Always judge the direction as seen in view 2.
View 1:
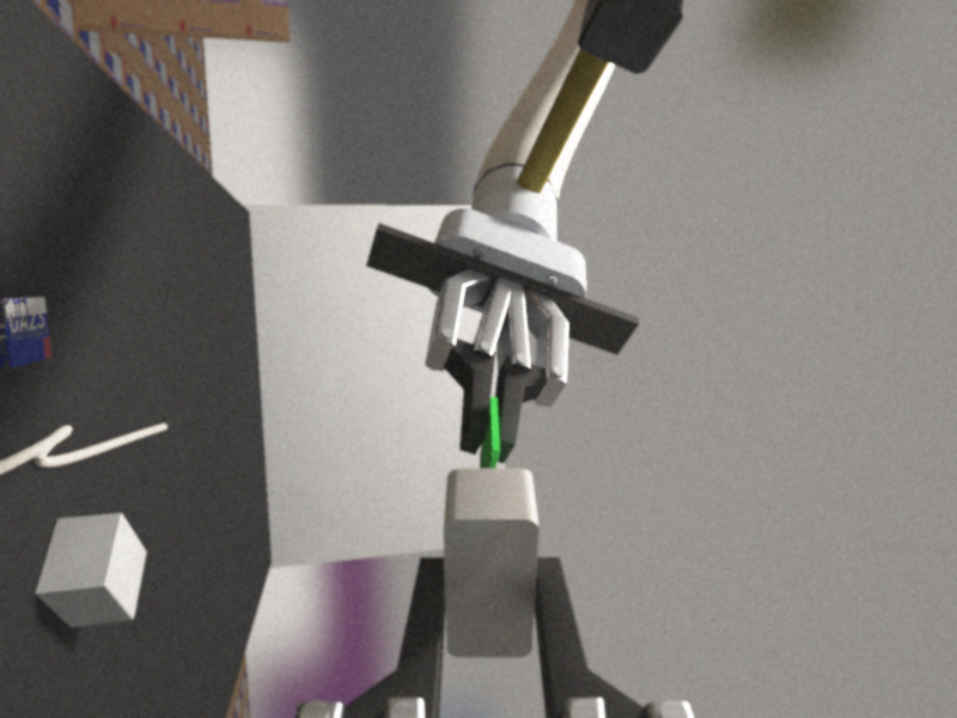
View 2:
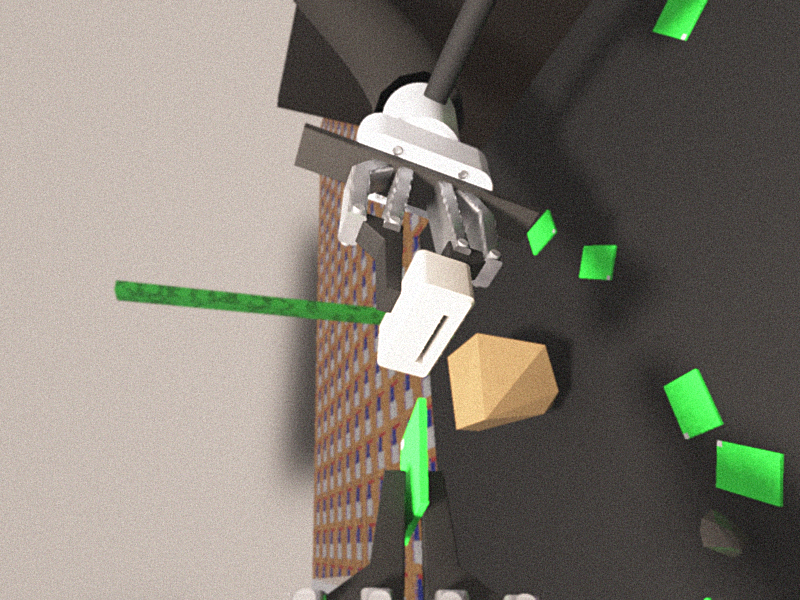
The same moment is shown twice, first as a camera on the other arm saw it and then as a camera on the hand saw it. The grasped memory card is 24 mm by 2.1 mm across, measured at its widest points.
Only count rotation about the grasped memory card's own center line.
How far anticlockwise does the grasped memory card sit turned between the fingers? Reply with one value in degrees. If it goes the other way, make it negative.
-12
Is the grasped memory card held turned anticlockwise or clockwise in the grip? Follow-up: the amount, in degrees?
12° clockwise
